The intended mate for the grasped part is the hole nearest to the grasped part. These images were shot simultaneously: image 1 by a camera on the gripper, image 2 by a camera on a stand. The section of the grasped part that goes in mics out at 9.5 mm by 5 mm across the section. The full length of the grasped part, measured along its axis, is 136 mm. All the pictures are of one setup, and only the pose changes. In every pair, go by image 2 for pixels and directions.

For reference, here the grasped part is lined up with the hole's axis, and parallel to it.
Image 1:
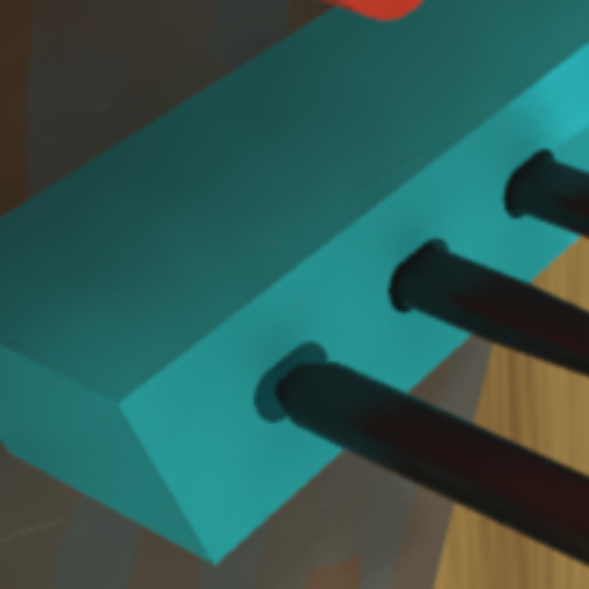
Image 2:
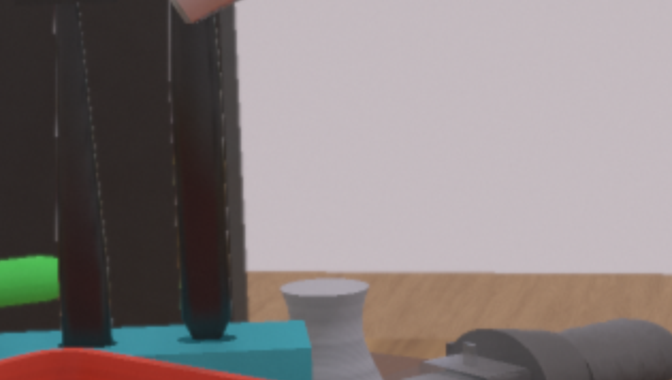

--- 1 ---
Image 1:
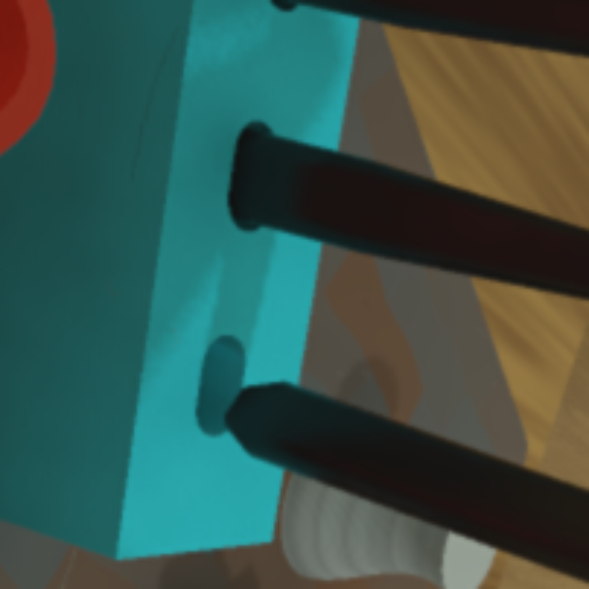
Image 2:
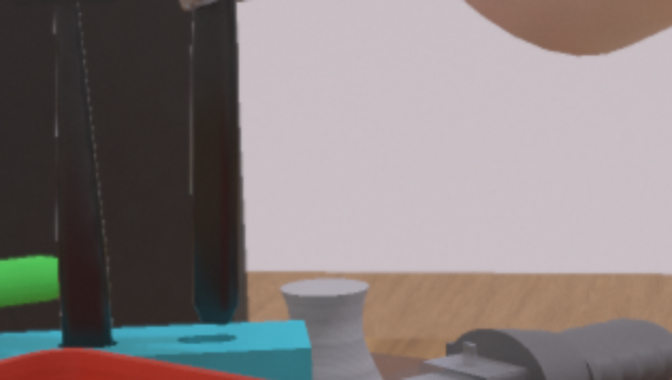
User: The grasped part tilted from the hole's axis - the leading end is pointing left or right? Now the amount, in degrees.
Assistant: Left, 2.5 deg
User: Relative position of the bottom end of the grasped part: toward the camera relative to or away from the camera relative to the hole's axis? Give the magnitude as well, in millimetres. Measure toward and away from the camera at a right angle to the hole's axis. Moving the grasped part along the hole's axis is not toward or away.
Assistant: Toward, 0.4 mm
